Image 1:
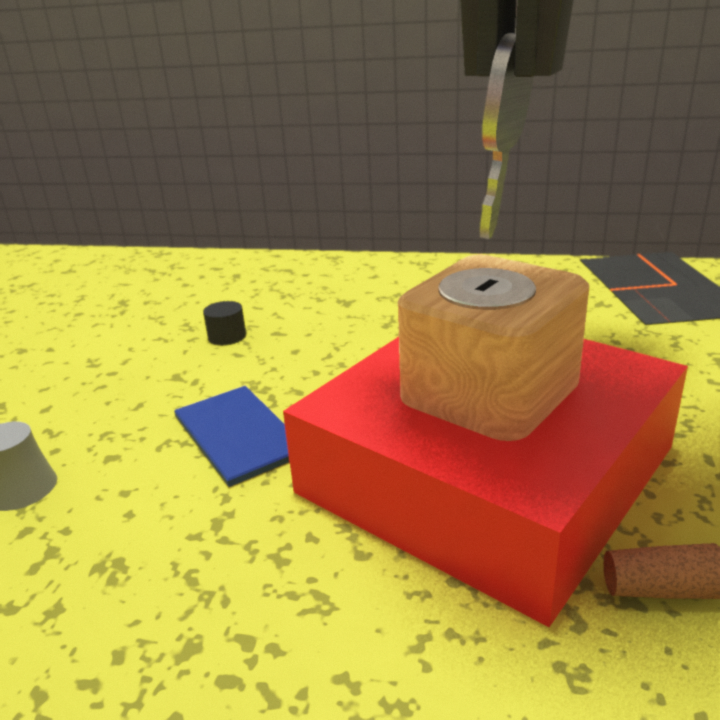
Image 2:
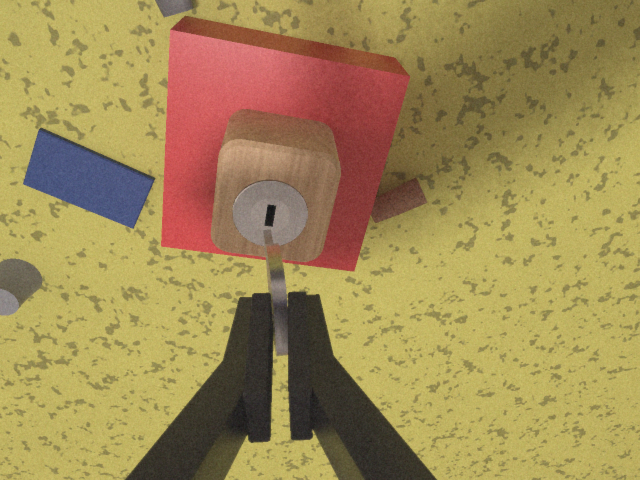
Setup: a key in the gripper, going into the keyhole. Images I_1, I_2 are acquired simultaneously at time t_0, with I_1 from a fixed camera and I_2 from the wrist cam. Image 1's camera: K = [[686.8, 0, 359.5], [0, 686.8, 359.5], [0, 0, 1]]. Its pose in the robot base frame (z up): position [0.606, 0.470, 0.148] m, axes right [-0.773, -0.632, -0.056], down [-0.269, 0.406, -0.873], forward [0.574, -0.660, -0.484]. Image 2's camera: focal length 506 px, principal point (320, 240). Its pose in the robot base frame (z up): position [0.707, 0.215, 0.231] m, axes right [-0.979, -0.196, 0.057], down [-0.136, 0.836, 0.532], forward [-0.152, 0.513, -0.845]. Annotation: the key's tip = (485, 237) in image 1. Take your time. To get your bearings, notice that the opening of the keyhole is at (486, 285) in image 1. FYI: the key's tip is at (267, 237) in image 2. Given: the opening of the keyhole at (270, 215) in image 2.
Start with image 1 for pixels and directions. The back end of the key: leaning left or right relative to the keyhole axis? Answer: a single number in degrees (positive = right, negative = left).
7

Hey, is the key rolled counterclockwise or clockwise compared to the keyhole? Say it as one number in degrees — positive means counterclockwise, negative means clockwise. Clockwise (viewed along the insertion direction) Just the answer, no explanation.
12
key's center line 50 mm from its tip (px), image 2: (281, 324)
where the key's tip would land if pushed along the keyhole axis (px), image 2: (268, 216)

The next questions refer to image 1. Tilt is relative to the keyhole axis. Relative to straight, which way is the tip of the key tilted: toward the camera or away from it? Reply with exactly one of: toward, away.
toward
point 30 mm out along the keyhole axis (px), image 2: (267, 262)
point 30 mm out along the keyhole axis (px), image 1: (490, 182)
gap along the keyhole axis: 14.6 mm

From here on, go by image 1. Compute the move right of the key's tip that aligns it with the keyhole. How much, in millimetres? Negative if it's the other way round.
0.7

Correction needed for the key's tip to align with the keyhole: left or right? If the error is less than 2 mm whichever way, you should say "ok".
ok
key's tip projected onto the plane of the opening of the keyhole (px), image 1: (484, 285)
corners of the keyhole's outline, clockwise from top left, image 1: (473, 289), (489, 279), (499, 281), (483, 291)
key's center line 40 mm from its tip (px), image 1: (511, 84)
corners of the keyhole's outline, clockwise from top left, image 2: (267, 204), (276, 205), (272, 226), (264, 225)
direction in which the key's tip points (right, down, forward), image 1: [-0.08, 0.88, 0.46]

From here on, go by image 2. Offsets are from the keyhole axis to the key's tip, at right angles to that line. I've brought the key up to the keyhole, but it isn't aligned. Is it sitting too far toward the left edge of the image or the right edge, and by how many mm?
The left edge, 0.7 mm

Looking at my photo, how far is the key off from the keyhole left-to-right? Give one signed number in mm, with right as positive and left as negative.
-0.7 mm

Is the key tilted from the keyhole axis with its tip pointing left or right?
left
